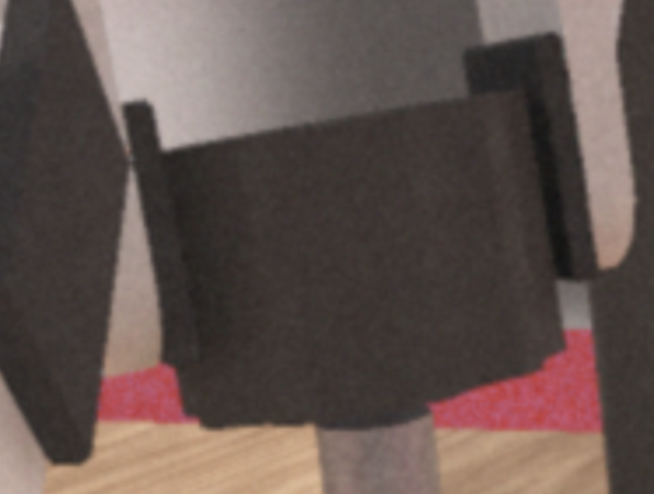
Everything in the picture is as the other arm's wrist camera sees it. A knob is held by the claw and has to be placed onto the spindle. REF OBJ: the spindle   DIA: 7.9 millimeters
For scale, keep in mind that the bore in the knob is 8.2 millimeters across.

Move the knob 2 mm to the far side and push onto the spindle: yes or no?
No. Tilt the knob's tail end 3° right, pivoting on its leading end. Then make that move, and slide it straight on.
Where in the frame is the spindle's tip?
(373, 417)
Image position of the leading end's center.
(376, 381)
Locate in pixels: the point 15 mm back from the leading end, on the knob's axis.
(335, 153)
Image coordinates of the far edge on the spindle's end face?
(372, 405)
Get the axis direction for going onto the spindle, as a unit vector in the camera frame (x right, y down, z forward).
[0.11, 0.98, 0.15]
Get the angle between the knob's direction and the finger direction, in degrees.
0°
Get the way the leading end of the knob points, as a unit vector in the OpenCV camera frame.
[0.17, 0.98, 0.13]
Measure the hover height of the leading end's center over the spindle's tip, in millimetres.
3 mm
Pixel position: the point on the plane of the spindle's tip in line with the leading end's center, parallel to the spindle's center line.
(381, 422)
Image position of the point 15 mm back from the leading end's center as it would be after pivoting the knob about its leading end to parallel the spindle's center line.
(349, 151)
